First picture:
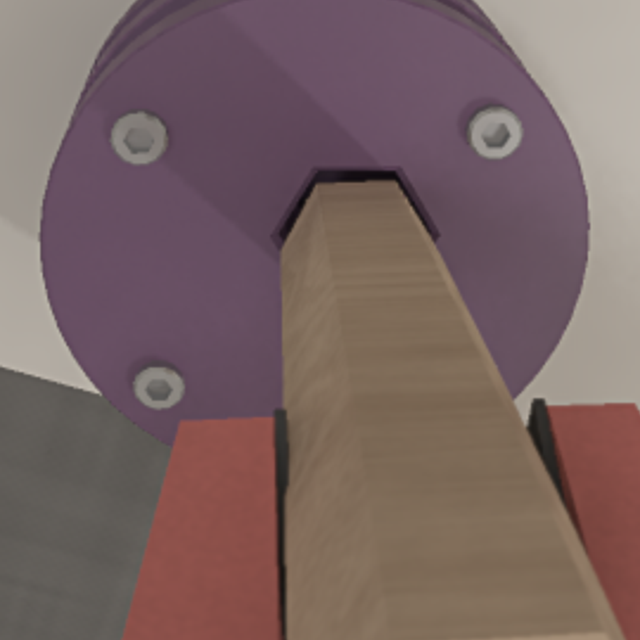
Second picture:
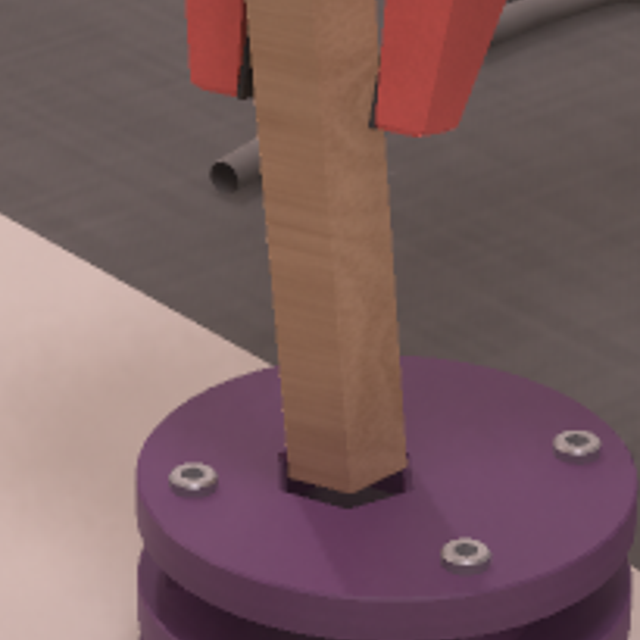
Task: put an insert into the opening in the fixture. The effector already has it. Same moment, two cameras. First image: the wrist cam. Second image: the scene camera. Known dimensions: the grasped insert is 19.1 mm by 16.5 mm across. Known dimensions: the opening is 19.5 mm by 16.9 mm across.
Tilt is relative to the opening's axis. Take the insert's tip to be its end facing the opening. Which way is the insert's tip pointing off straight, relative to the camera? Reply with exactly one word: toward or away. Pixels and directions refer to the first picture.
away

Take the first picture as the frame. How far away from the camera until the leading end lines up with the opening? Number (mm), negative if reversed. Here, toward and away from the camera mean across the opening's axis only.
0
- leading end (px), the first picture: (358, 247)
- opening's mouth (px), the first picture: (355, 235)
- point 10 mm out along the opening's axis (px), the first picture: (362, 271)
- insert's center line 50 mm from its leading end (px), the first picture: (397, 398)
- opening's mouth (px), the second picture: (345, 471)
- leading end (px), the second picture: (345, 450)
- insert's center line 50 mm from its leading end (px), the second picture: (322, 161)
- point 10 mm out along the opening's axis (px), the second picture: (346, 409)
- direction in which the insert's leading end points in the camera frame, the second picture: [0.09, 0.79, 0.61]
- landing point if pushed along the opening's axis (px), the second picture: (345, 471)
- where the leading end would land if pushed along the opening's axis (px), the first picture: (355, 236)
